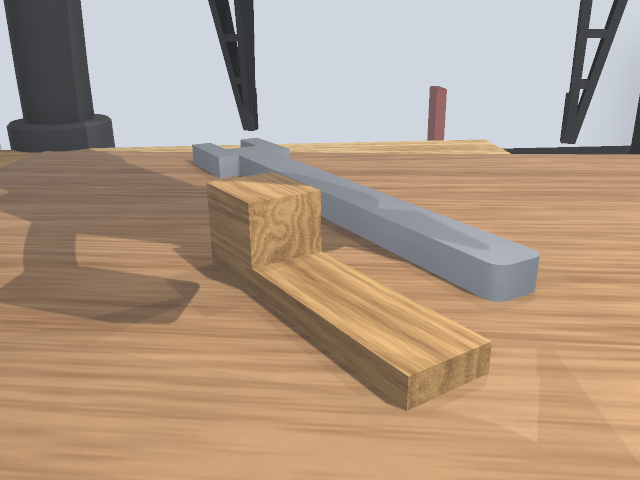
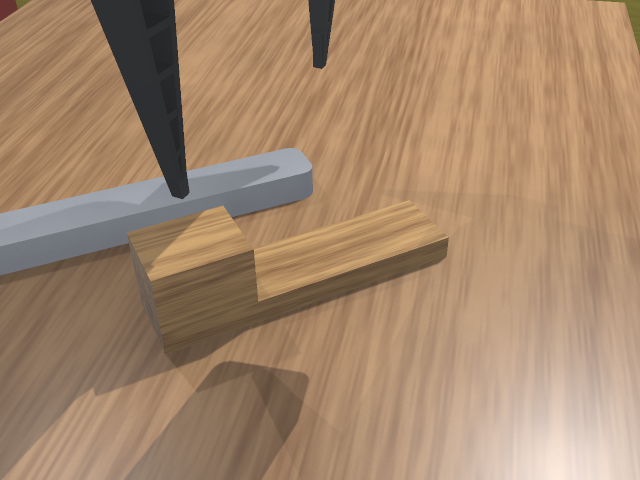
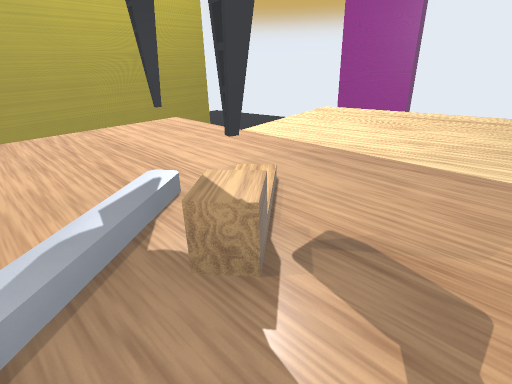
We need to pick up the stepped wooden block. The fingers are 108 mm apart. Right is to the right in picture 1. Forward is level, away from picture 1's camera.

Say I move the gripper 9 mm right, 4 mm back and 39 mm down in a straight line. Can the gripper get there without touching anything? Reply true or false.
false
